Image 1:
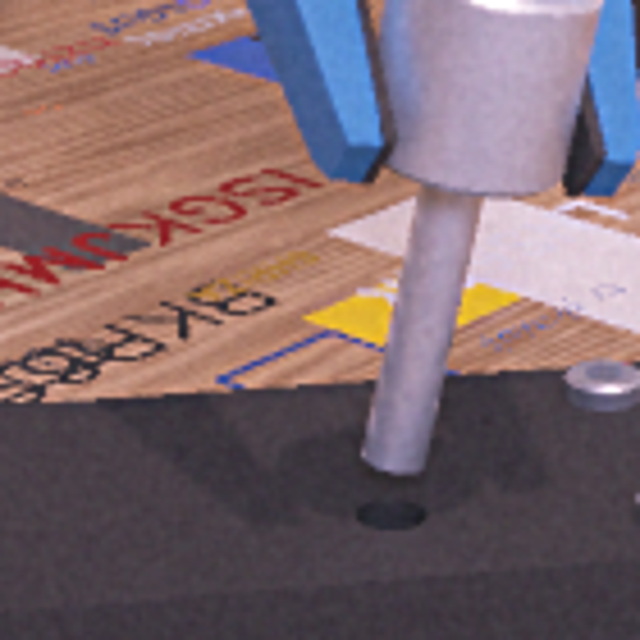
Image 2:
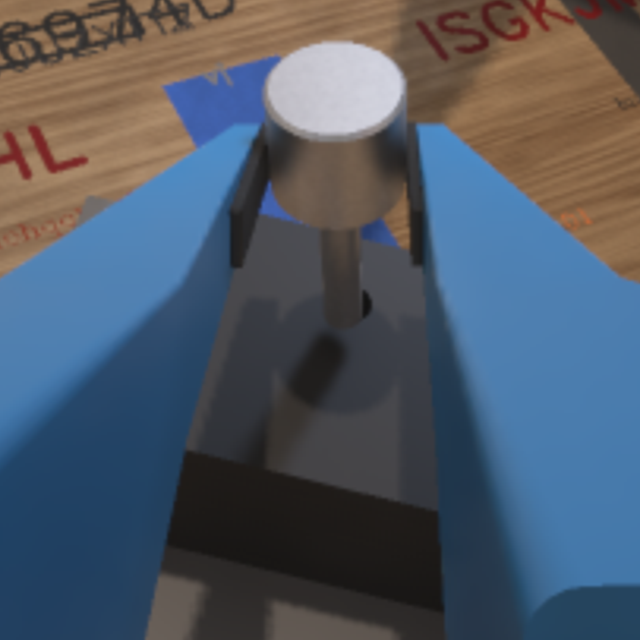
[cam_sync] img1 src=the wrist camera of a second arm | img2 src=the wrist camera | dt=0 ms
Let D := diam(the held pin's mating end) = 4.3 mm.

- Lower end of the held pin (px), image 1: [393, 459]
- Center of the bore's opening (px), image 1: [391, 515]
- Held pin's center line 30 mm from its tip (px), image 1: [484, 40]
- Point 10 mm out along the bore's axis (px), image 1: [392, 376]
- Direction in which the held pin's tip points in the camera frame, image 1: [-0.21, 0.93, 0.30]
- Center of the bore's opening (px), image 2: [351, 303]
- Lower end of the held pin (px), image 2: [343, 313]
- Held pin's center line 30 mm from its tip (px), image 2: [336, 122]
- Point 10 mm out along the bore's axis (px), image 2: [366, 251]
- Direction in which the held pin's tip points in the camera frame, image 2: [0.00, 0.75, 0.66]
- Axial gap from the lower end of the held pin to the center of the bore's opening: 2.5 mm
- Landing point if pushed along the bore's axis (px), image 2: [339, 325]
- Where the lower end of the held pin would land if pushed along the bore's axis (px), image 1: [392, 492]
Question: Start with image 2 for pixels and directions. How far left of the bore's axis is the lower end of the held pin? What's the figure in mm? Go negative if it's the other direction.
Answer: 0.6
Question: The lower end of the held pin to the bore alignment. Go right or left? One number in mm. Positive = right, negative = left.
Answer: 0.6
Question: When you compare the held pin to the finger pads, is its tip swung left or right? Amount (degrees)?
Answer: 0 deg
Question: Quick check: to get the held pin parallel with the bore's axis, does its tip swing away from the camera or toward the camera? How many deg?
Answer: Away, 1 deg
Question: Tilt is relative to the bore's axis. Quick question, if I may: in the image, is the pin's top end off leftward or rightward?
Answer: It is off 11° leftward.
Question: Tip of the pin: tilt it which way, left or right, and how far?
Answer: 11° to the left
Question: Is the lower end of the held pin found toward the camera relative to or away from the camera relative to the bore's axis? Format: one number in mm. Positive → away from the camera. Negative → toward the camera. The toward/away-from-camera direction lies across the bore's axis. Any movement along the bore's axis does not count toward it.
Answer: -3.4
